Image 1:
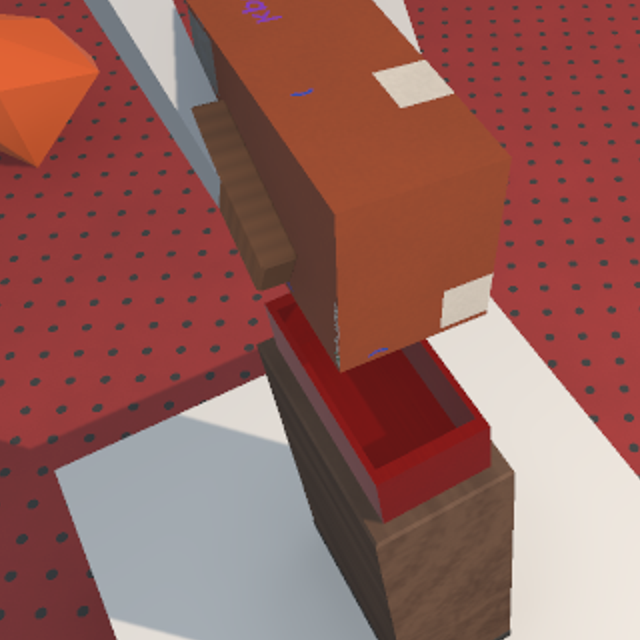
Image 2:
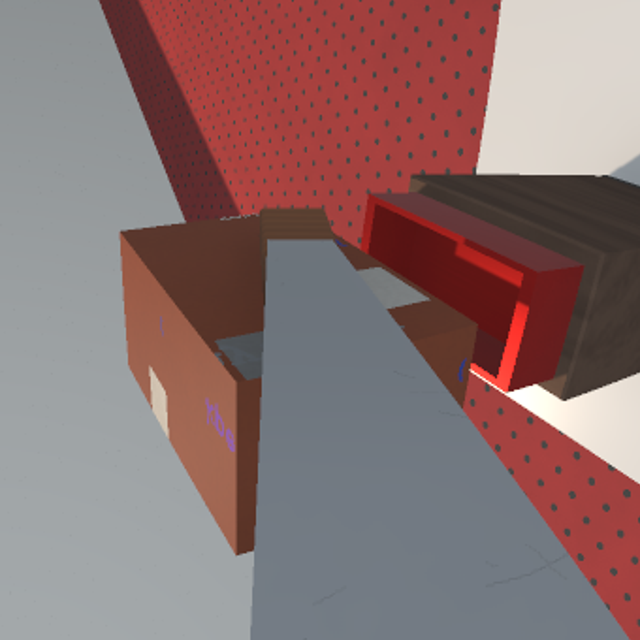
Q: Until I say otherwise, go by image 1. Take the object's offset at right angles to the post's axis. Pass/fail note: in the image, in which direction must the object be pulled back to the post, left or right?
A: Right

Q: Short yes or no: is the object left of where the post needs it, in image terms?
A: Yes

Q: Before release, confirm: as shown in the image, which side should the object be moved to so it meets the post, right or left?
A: Right

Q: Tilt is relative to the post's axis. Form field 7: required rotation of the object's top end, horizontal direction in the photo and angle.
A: Left, 6.2°

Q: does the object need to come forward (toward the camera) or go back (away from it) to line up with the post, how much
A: forward, 9.6 mm

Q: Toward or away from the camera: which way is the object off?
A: Away from the camera
